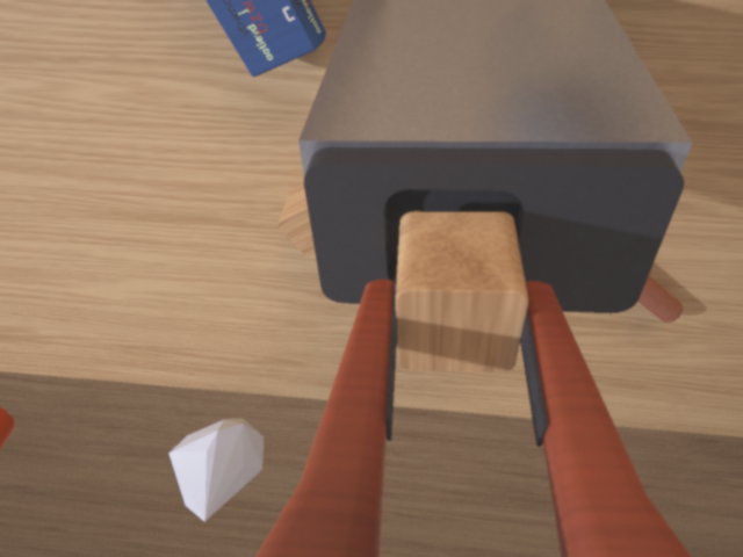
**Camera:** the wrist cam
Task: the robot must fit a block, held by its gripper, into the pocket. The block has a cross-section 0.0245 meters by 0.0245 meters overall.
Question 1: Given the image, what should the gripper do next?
It's lined up and straight, so guide it straight in.
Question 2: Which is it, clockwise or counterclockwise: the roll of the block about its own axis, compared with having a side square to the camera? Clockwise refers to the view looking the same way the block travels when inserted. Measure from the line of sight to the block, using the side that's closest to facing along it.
Clockwise
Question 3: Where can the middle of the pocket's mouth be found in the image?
(450, 244)
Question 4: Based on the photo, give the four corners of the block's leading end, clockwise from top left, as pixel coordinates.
(400, 211), (515, 211), (502, 292), (402, 291)
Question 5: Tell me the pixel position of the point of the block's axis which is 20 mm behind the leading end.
(457, 319)
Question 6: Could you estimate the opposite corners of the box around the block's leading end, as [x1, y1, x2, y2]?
[400, 211, 515, 292]
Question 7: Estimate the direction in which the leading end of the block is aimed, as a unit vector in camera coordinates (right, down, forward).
[0.07, -0.69, 0.72]
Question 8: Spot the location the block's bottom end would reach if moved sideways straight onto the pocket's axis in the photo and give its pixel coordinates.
(450, 250)
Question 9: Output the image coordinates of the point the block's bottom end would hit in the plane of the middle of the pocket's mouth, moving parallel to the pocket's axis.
(454, 248)
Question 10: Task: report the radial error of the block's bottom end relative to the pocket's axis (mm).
1 mm
